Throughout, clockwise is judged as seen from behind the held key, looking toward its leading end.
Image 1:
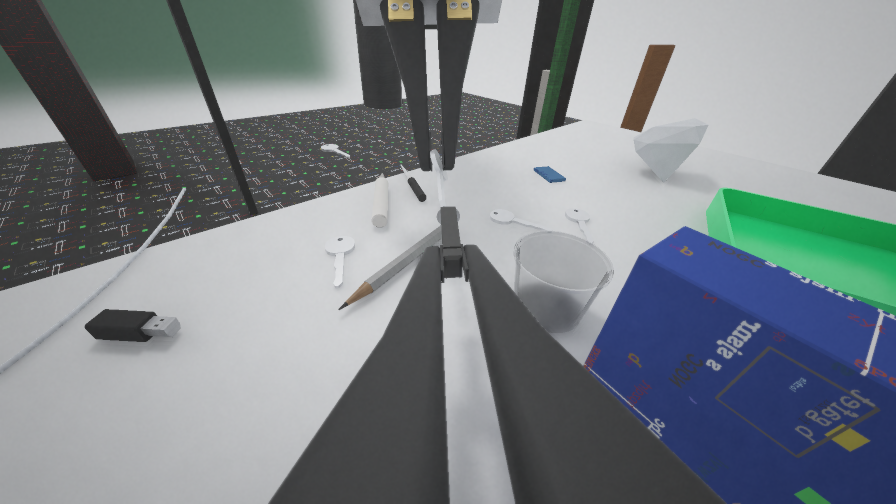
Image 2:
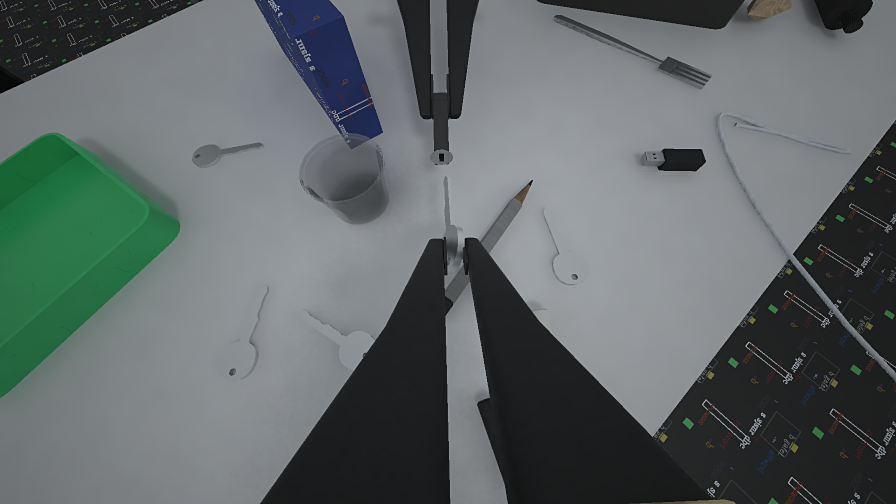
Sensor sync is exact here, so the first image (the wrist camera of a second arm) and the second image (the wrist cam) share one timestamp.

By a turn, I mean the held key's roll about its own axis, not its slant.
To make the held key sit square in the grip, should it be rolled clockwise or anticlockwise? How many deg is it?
23.1° anticlockwise
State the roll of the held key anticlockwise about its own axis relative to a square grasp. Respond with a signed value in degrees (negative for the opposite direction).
-23.1
